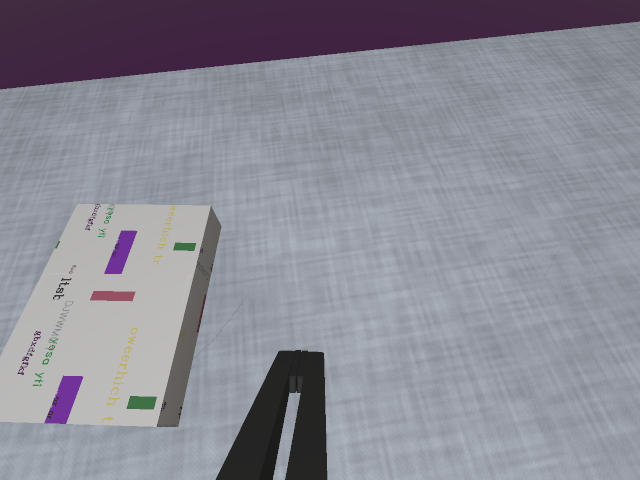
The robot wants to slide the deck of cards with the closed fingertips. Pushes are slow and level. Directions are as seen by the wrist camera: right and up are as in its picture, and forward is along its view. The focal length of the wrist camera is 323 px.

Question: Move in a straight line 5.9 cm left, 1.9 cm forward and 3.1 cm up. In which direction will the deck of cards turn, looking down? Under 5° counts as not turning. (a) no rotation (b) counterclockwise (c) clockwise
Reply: b
